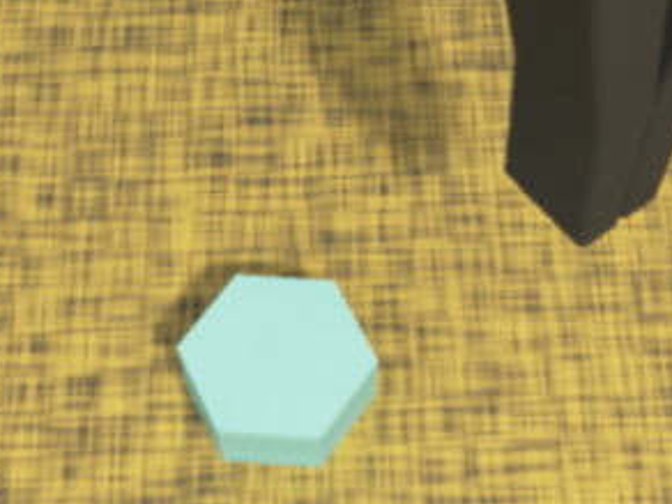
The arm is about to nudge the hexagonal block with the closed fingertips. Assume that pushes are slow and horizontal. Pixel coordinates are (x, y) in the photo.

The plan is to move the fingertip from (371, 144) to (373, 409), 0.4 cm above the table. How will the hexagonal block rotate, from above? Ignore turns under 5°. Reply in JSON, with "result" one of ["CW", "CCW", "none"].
{"result": "CW"}
